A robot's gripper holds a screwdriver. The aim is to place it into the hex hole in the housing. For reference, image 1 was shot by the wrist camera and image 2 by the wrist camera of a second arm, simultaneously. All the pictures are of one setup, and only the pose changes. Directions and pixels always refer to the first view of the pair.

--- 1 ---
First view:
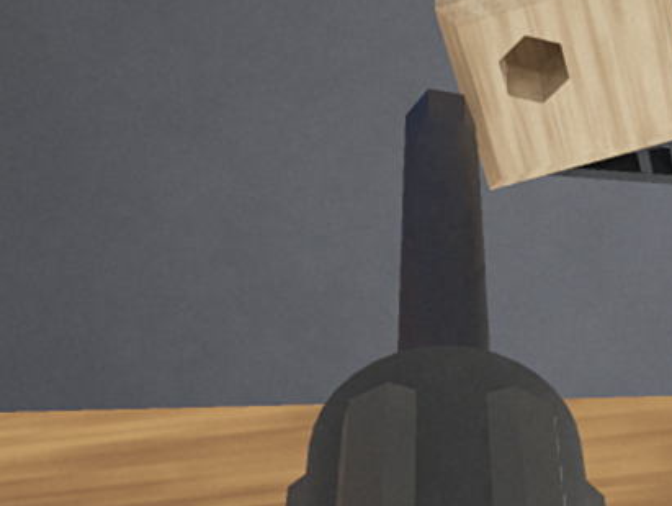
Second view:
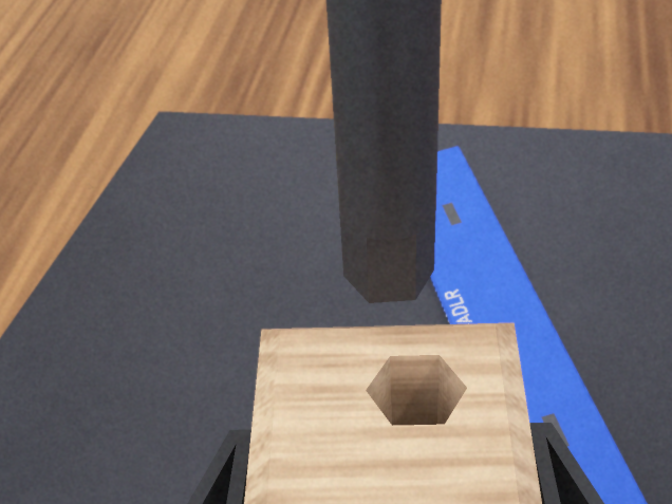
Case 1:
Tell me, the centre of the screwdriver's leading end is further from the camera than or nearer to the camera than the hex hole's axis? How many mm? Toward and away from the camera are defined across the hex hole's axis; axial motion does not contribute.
further, 5.3 mm
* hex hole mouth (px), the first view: (534, 69)

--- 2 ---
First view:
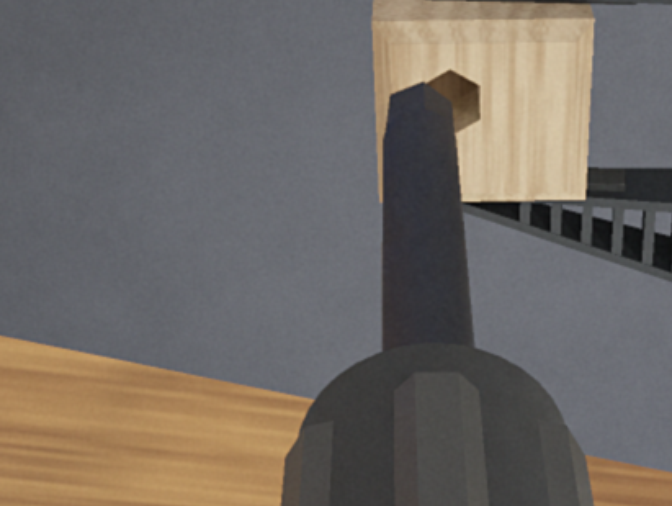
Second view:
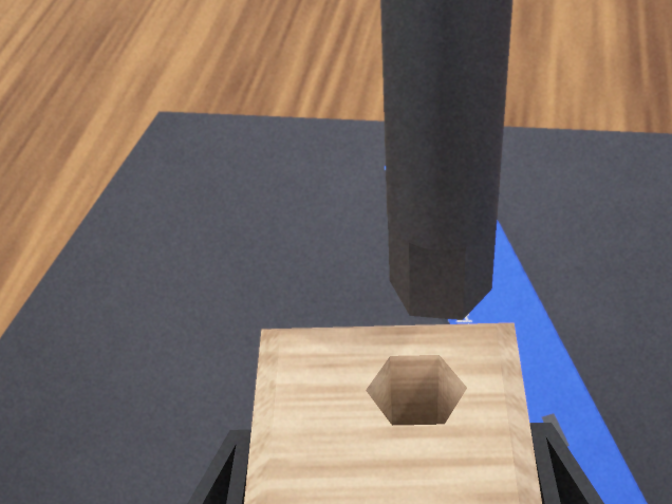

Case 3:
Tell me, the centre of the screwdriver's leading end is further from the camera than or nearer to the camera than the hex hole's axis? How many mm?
nearer, 2.5 mm
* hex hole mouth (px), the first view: (450, 103)

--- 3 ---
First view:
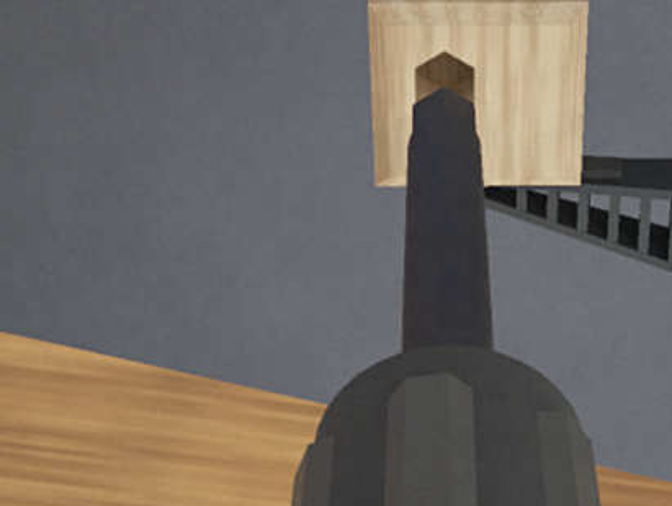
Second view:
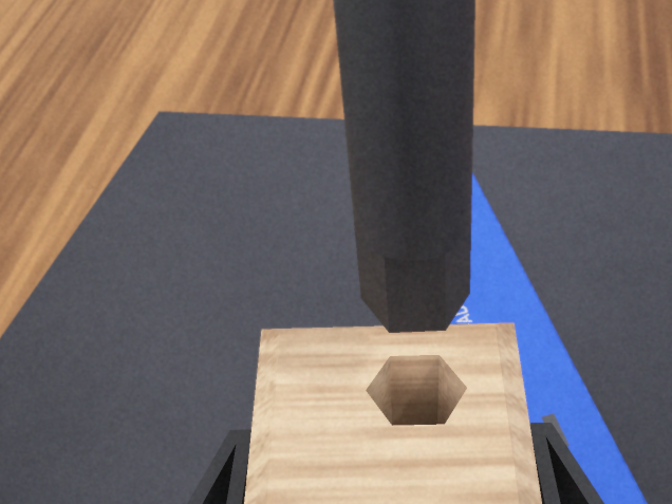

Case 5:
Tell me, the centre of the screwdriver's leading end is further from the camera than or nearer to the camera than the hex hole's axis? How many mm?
further, 0.1 mm
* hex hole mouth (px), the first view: (444, 85)

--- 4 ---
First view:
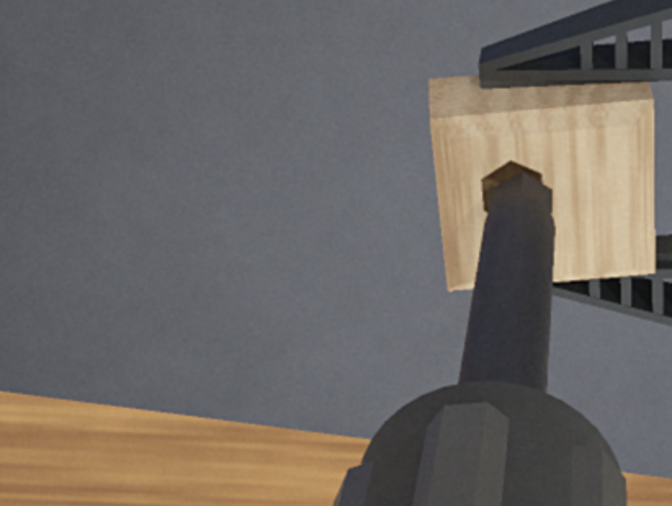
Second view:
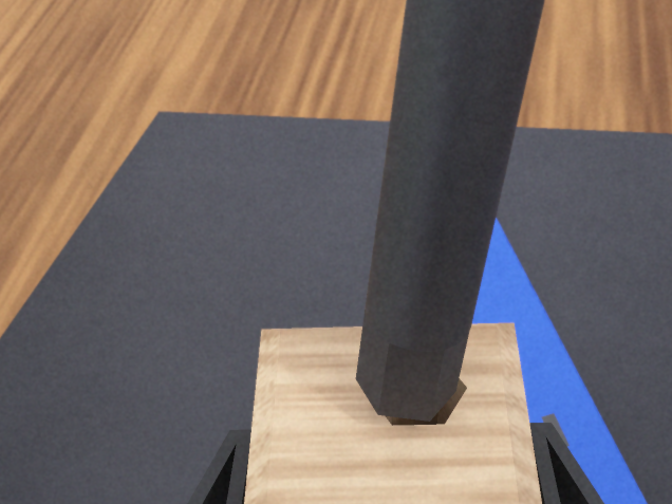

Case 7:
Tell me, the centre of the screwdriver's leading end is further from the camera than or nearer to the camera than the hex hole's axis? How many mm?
further, 1.2 mm
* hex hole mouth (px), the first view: (513, 192)
